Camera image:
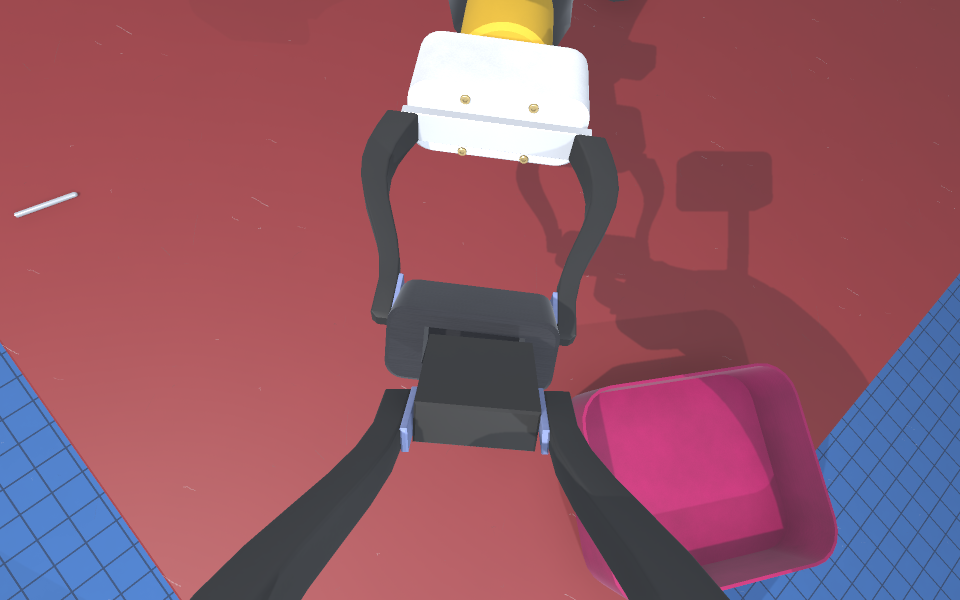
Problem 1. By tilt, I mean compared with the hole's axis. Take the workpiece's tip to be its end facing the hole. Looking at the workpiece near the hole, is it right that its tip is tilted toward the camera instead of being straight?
Yes

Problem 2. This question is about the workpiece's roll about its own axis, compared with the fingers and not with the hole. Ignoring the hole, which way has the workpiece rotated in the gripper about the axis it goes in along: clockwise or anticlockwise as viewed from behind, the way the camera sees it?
clockwise

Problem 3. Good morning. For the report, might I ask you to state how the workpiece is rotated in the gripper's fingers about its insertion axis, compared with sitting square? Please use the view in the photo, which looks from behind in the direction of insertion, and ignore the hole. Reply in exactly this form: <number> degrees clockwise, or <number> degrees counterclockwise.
5 degrees clockwise

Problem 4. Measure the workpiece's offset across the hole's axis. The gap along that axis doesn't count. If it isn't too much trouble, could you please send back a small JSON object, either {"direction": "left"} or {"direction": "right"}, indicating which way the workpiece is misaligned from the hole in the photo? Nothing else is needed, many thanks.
{"direction": "right"}

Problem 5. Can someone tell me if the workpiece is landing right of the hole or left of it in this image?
It's landing right of it.

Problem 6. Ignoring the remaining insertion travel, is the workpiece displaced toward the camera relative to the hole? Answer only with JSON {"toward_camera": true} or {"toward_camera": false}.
{"toward_camera": true}

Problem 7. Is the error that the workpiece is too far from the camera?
No
